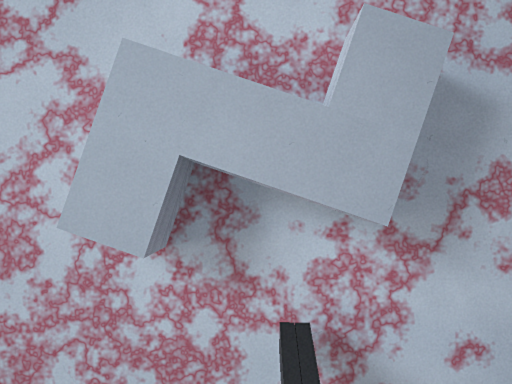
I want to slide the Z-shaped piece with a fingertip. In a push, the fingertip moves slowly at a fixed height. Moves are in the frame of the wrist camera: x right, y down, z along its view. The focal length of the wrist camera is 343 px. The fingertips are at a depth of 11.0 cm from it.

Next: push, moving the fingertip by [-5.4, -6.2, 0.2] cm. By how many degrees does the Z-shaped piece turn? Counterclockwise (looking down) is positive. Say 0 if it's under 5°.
-25
